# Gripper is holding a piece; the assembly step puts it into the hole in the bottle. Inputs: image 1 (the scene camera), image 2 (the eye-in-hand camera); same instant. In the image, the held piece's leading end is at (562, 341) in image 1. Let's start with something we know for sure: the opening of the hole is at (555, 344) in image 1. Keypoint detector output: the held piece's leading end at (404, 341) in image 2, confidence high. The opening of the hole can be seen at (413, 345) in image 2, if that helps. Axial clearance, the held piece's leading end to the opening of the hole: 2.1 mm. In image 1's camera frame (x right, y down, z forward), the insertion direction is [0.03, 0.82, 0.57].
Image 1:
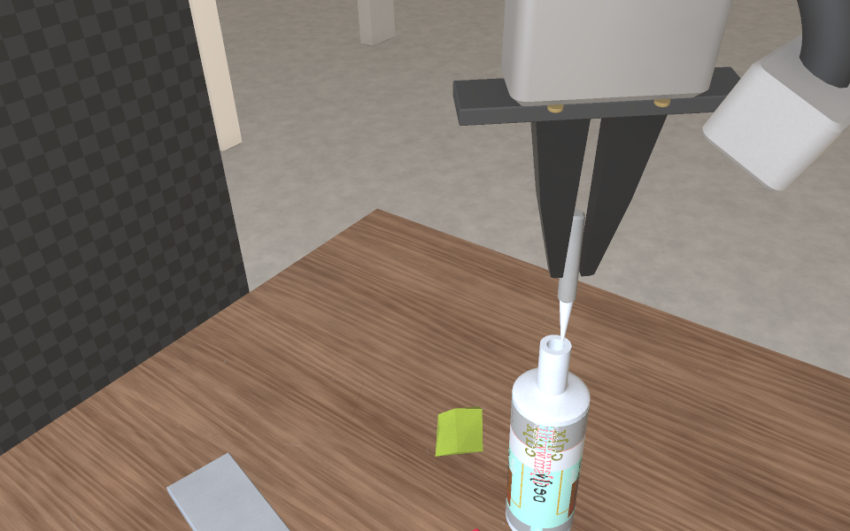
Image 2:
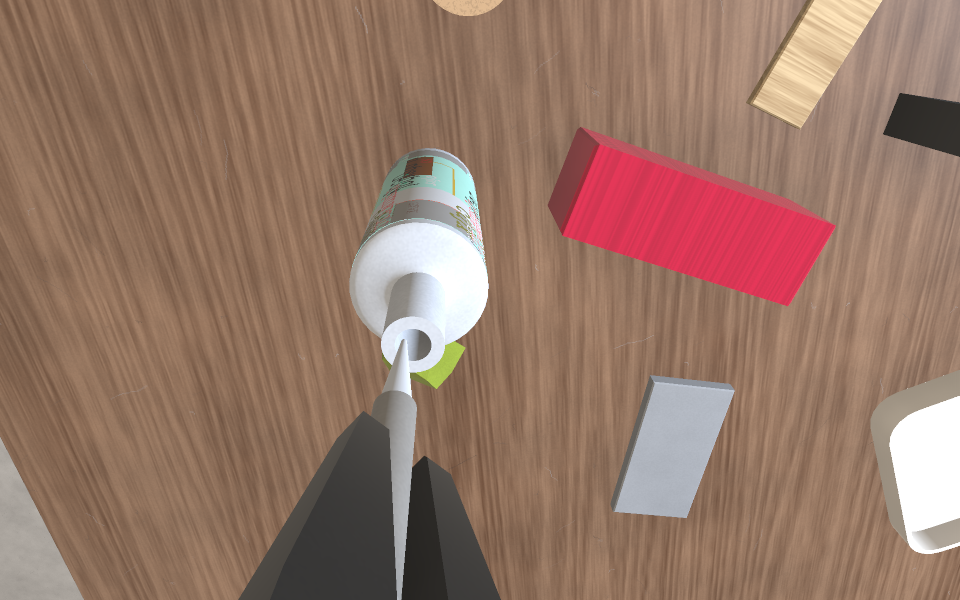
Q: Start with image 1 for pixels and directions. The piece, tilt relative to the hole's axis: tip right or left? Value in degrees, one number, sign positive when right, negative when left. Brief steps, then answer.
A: Tip at (562, 341)
50 mm back along its center line: (572, 244)
If it were straight, that would be at (572, 244)
The difference has a component of 0.0 px right
At about 2.6 px/mm, that's 0.0 / 2.6 = 0.0 mm
Its rear end leans asin(0.0 / 50) = 0° that way
=> 0
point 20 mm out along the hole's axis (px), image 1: (559, 308)
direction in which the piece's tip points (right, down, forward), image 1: [0.03, 0.82, 0.57]
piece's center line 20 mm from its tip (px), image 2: (396, 395)
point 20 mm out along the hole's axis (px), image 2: (407, 398)
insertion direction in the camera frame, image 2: [-0.04, -0.42, 0.90]
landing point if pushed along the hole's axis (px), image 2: (404, 336)
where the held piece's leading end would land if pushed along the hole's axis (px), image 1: (561, 344)
